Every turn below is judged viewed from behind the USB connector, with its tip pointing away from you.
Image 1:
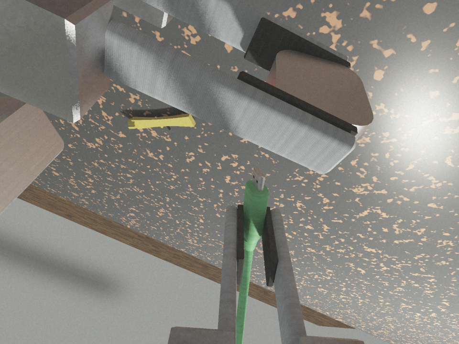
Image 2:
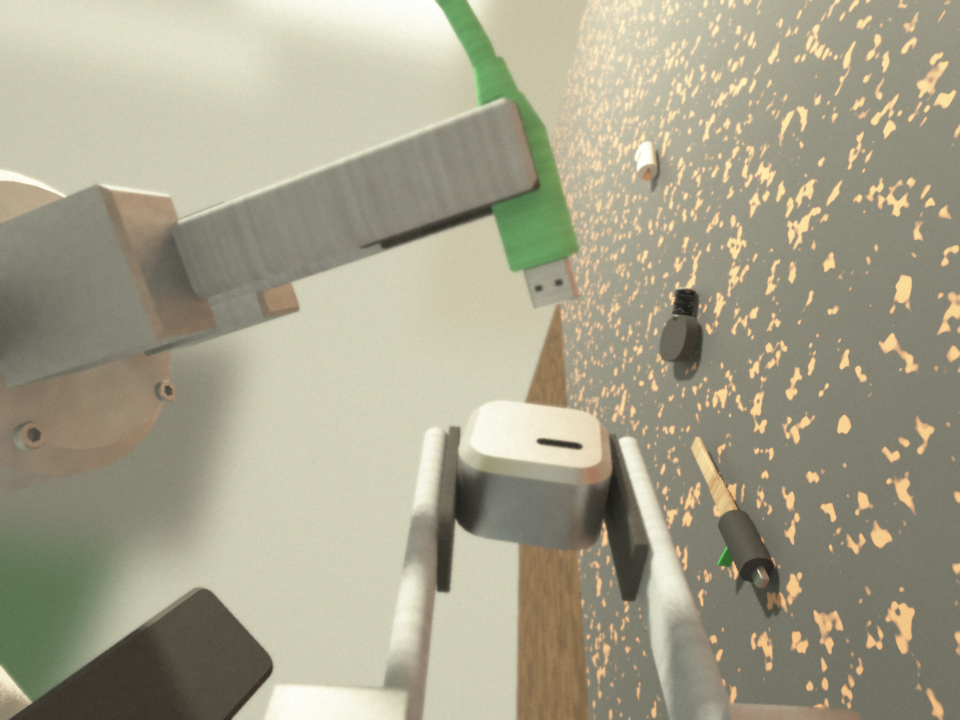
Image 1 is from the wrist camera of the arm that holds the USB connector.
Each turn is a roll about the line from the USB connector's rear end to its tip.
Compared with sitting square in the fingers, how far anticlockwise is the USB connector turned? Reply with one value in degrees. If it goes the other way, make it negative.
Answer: -17.7

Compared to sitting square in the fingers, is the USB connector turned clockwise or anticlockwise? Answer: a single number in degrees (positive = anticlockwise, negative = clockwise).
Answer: -17.7
